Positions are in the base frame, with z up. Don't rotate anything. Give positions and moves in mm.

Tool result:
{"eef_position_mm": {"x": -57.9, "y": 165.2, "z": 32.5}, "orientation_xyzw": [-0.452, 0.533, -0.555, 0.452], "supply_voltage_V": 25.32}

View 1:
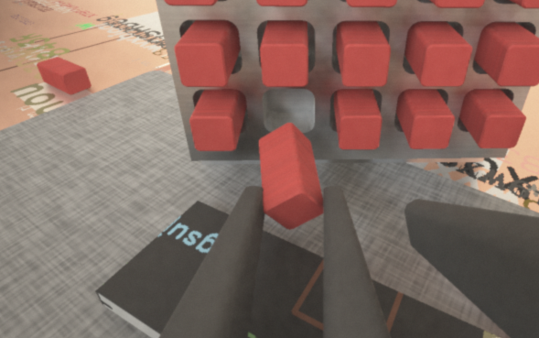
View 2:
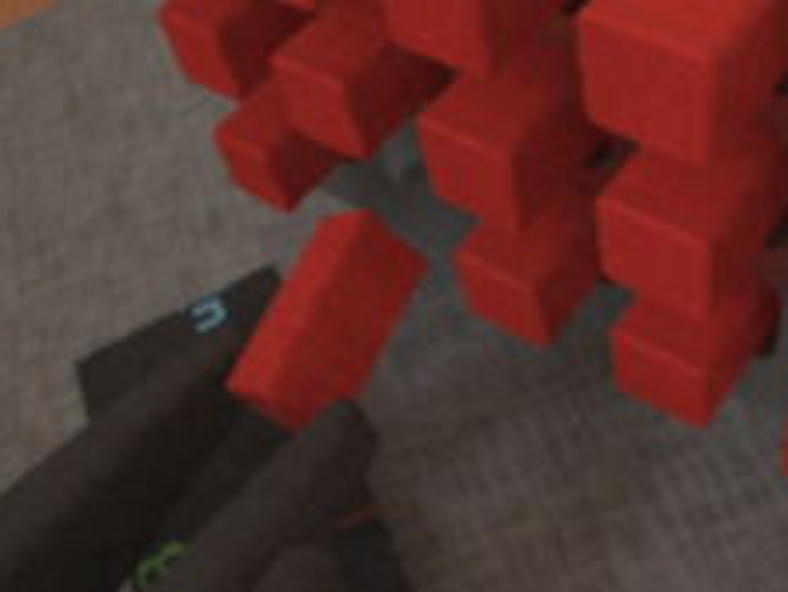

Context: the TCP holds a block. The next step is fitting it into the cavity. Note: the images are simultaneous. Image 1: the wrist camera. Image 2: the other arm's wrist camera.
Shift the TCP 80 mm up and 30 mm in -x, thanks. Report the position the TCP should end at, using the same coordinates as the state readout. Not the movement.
{"x": -87.9, "y": 165.2, "z": 112.5}
